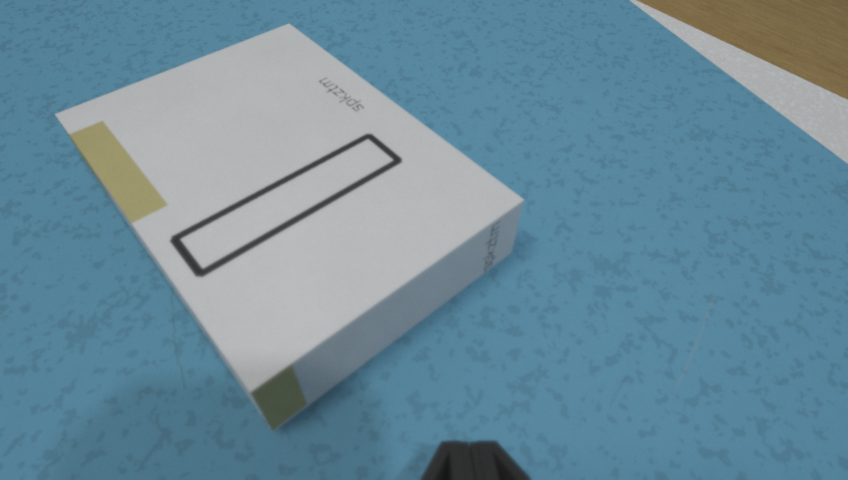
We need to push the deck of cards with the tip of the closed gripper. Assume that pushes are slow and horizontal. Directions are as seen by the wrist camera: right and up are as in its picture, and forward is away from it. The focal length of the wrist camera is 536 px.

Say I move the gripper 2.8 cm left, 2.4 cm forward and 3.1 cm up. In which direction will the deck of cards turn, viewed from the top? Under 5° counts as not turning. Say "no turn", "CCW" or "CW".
no turn
